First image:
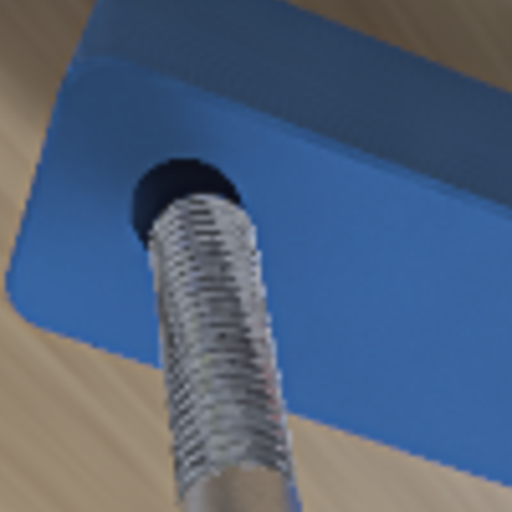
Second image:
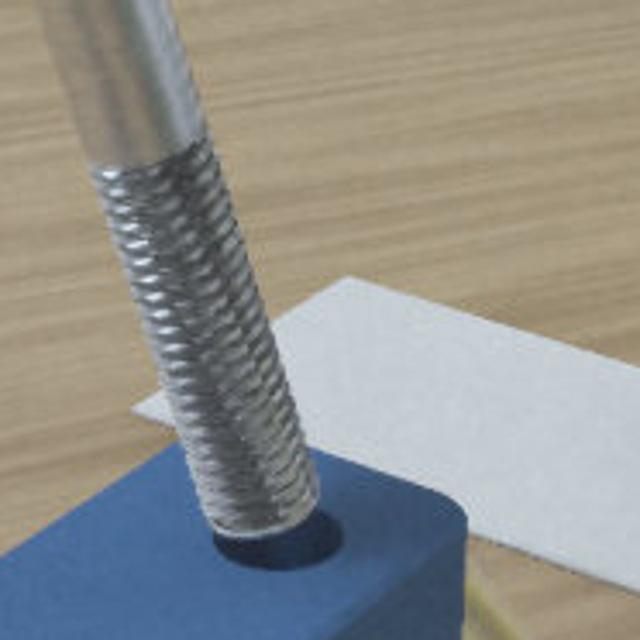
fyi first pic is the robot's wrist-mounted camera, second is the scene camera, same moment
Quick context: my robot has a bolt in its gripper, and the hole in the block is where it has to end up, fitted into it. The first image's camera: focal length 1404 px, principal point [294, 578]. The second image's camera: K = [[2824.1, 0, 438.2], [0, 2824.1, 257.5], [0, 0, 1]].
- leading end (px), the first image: [201, 236]
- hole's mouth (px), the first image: [186, 213]
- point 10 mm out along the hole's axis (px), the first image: [180, 256]
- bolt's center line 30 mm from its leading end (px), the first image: [233, 461]
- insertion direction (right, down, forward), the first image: [0.00, -0.59, 0.80]
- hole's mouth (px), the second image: [278, 536]
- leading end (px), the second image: [265, 506]
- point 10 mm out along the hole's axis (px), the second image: [279, 430]
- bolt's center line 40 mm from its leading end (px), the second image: [127, 80]
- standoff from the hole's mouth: 3.7 mm
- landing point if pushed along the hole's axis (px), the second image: [264, 544]
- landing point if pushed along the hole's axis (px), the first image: [203, 221]
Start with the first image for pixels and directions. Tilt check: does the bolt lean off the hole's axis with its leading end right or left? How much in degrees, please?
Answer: left, 9.5°
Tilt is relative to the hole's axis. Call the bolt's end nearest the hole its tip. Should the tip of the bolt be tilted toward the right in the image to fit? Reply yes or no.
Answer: yes
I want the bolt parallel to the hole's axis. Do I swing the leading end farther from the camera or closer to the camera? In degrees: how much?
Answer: farther, 12.6°
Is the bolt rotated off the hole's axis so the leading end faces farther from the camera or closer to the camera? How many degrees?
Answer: closer, 12.6°
